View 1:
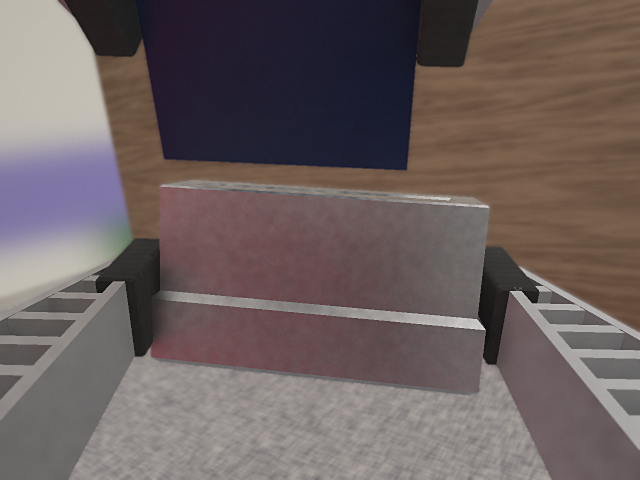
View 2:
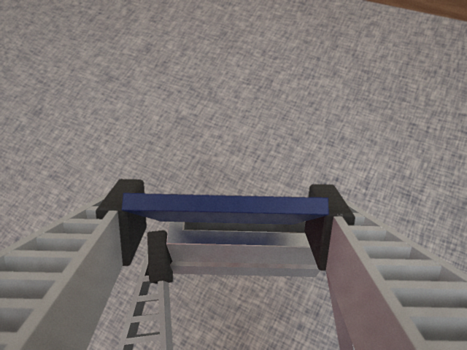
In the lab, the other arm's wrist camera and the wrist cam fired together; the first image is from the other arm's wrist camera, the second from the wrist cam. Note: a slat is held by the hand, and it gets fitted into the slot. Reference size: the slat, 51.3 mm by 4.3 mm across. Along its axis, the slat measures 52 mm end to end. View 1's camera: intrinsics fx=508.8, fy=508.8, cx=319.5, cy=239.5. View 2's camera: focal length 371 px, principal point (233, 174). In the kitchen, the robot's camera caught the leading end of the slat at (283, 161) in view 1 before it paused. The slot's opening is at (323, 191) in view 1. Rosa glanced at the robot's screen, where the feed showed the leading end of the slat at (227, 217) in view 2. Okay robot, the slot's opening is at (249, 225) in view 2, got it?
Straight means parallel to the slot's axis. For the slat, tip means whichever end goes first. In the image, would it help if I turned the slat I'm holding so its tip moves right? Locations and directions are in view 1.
No
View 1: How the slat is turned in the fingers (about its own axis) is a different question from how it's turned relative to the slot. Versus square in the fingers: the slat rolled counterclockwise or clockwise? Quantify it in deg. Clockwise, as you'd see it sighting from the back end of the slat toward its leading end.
0 deg
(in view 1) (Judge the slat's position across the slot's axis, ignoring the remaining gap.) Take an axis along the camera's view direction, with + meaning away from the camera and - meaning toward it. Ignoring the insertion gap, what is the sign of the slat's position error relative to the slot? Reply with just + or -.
+
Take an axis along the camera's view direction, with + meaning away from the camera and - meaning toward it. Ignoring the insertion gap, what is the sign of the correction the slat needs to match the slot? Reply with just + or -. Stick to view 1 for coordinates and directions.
-
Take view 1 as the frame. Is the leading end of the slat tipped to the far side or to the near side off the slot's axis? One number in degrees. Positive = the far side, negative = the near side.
20
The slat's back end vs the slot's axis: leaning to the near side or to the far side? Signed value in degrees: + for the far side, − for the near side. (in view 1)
-20
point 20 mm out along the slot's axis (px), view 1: (329, 92)
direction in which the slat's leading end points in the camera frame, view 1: [0.01, 0.86, 0.51]
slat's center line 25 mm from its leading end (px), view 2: (226, 212)
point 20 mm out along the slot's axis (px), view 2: (252, 202)
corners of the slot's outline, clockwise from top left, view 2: (184, 217), (312, 221), (314, 232), (183, 229)
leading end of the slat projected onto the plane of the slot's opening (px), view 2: (226, 223)
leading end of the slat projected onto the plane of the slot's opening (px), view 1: (282, 188)
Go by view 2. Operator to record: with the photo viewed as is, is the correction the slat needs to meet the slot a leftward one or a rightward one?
Rightward
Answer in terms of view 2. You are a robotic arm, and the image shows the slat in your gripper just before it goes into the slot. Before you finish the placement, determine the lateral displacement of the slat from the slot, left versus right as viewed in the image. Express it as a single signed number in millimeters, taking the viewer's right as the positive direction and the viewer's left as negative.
-8.9 mm
